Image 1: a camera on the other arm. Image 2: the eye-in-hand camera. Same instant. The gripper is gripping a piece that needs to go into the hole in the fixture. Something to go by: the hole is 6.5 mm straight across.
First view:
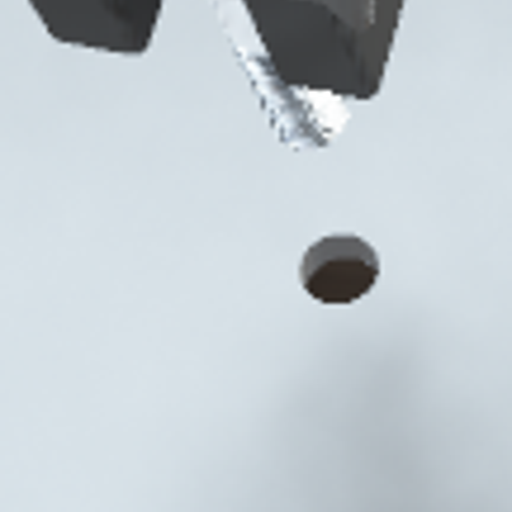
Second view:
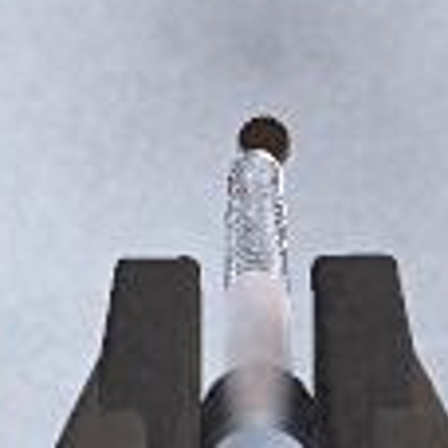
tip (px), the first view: (310, 116)
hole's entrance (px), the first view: (339, 268)
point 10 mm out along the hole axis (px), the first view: (325, 207)
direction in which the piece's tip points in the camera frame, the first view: [0.03, 0.40, 0.92]
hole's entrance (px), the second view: (263, 144)
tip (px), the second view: (255, 176)
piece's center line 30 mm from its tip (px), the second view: (257, 382)
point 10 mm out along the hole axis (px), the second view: (264, 174)
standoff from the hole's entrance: 18.9 mm
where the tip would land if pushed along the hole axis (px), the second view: (255, 119)
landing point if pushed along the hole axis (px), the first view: (337, 236)
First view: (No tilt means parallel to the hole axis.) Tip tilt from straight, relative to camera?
10° away from the camera.
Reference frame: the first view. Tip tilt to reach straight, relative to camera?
10° toward the camera.
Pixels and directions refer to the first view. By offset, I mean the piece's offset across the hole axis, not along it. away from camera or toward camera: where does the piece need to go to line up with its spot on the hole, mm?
toward camera, 3.0 mm
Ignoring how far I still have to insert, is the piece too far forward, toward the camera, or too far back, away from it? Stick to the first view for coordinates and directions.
It's too far back.
